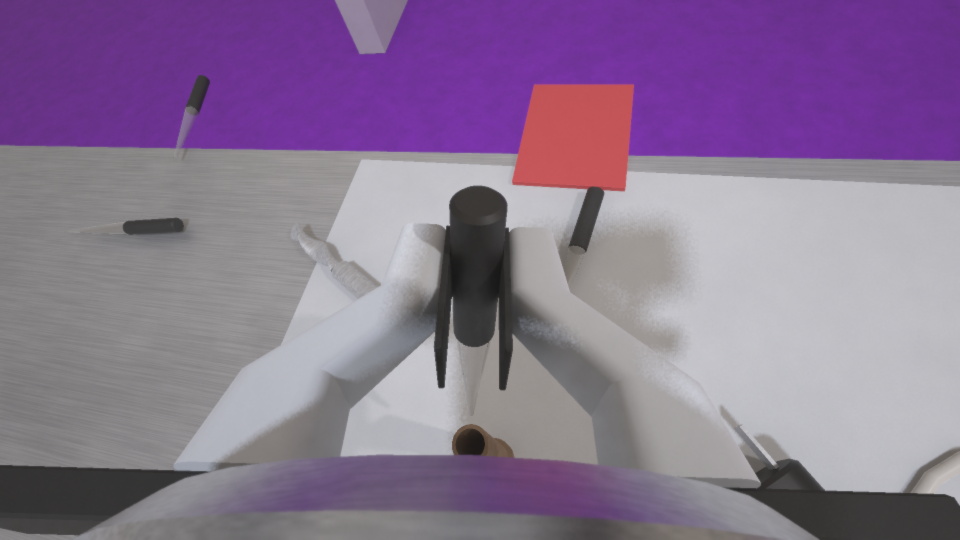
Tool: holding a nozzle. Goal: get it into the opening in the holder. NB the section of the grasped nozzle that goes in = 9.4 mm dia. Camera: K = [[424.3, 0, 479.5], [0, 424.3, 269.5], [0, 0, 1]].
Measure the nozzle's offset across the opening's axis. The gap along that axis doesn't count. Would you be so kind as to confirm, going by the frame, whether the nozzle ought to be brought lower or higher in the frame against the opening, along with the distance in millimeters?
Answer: Lower, 10 mm

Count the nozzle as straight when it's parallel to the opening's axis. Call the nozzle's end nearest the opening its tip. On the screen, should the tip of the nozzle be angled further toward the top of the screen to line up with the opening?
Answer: Yes

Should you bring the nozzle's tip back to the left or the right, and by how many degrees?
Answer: The right, 12°
